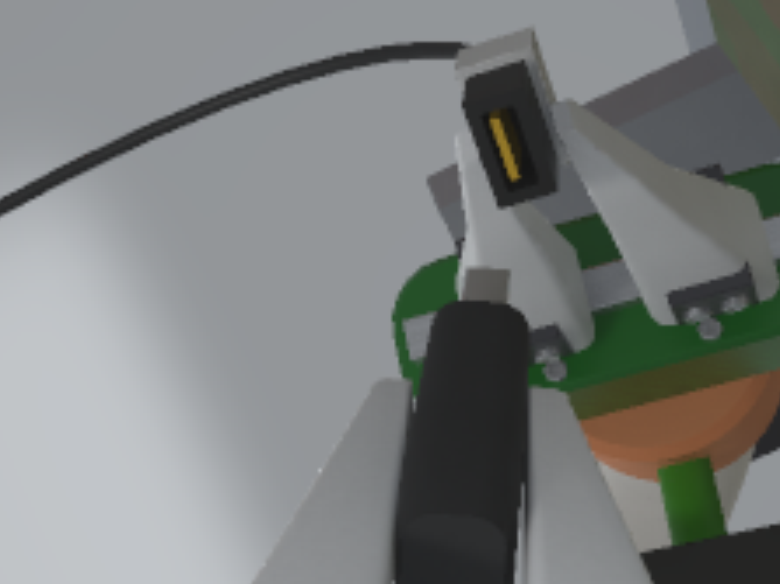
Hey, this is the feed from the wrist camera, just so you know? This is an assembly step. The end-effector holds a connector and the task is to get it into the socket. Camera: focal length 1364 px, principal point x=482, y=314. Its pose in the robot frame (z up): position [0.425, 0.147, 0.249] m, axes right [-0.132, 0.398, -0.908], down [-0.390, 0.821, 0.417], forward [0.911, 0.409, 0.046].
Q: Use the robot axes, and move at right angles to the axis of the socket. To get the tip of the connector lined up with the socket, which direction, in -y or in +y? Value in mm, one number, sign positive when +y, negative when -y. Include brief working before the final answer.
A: Move right ≈ 1.3 mm, along [-0.17, 0.46, -0.87]
Move away from the camera ≈ 3.8 mm, along [0.09, 0.89, 0.46]
y: 1.3 × 0.46 + 3.8 × 0.89 = 4.0 mm
Final answer: 4.0
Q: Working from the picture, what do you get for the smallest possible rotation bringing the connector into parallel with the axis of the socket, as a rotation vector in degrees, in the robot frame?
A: [0, 0, -2]
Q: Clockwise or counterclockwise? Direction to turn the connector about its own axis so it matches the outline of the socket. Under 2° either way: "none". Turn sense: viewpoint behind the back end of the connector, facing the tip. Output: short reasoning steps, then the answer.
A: Across its tip, its midline runs from x=462, y=318 to x=506, y=322
Matched to the socket, that would run from x=464, y=326 to x=505, y=314
So it's rolled about 22° clockwise
Final answer: counterclockwise
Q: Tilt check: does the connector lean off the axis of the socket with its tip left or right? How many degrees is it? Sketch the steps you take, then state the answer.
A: Tip at x=484, y=320
30 mm back along its center line: x=464, y=479
If it were straight, that would be at x=468, y=488
The difference has a component of 4.6 px left
At about 12.05 px/mm, that's 4.6 / 12.05 = 0.4 mm
Its back end leans asin(0.4 / 30) = 1° that way, so its tip points right
Final answer: 1° right
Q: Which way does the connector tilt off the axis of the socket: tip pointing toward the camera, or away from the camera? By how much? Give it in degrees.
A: 2° away
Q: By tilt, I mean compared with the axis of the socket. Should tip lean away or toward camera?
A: toward
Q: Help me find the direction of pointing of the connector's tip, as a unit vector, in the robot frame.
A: [0.98, 0.03, -0.19]
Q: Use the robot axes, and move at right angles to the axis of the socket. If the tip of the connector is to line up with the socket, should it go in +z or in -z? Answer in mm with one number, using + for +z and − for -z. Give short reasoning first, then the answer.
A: Move right ≈ 1.3 mm, along [-0.17, 0.46, -0.87]
Move away from the camera ≈ 3.8 mm, along [0.09, 0.89, 0.46]
z: 1.3 × -0.87 + 3.8 × 0.46 = 0.6 mm
Final answer: 0.6
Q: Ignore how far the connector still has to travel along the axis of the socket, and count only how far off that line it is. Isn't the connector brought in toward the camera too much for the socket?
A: Yes
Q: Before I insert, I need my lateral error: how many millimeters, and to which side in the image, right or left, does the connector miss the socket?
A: 1.3 mm, left
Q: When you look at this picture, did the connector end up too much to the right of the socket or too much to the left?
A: left
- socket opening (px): x=510, y=149
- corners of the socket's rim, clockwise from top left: x=480, y=115, x=513, y=104, x=540, y=183, x=508, y=193
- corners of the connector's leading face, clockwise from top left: x=465, y=265, x=510, y=268, x=502, y=373, x=460, y=370
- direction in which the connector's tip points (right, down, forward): [0.06, -0.44, 0.90]
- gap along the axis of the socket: 59.5 mm
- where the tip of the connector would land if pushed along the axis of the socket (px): x=503, y=123
